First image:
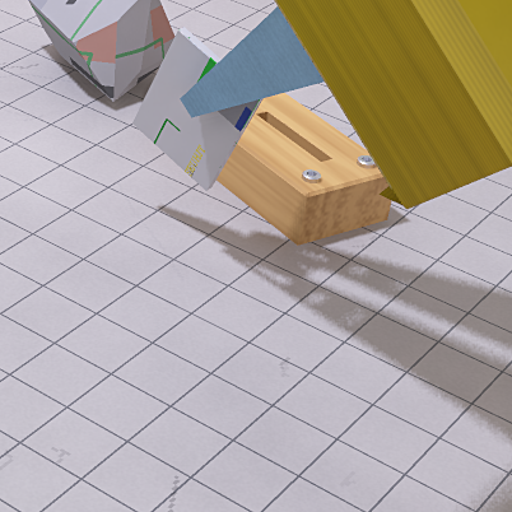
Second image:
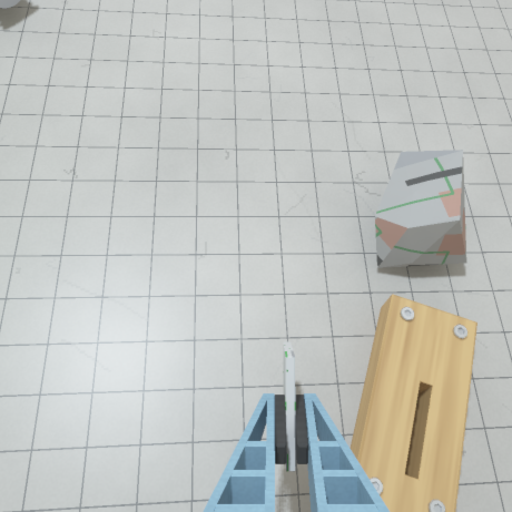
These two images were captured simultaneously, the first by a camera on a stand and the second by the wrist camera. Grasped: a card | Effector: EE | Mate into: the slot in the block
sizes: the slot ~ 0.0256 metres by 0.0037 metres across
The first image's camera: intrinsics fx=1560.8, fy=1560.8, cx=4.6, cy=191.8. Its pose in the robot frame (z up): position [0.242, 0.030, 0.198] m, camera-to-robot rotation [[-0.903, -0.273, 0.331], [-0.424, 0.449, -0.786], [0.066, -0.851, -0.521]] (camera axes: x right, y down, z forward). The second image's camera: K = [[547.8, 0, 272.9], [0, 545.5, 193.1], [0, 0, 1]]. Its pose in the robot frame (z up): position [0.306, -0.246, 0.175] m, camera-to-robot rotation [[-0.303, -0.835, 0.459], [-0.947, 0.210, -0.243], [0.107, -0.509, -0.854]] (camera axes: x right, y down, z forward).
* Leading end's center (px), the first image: (171, 155)
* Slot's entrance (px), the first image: (293, 135)
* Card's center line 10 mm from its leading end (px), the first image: (186, 127)
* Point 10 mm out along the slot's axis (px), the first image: (300, 99)
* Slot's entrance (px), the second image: (419, 428)
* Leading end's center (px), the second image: (287, 386)
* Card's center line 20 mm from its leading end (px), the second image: (289, 401)
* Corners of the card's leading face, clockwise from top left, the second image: (283, 342), (290, 342), (291, 432), (283, 432)
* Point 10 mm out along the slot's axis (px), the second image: (432, 422)
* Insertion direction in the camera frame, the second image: [-0.11, 0.51, 0.85]
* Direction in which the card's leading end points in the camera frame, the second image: [0.00, 0.17, 0.99]
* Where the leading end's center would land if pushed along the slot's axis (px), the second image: (285, 389)
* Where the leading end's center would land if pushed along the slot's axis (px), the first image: (169, 172)

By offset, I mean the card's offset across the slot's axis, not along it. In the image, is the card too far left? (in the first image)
Yes

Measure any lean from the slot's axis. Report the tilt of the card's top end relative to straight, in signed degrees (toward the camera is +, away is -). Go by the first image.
+16°

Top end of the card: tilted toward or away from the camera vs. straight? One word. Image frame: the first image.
toward

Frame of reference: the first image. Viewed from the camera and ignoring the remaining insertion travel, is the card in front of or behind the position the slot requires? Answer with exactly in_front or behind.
in_front

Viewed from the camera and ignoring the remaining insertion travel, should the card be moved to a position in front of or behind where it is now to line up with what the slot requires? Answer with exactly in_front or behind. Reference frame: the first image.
behind

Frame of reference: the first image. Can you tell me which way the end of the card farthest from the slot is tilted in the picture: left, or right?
Right

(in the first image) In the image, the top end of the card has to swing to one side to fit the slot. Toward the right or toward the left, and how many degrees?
Toward the left, 15°

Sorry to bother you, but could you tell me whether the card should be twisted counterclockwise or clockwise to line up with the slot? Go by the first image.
Clockwise

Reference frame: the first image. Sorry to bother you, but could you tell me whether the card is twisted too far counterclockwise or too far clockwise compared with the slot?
Counterclockwise
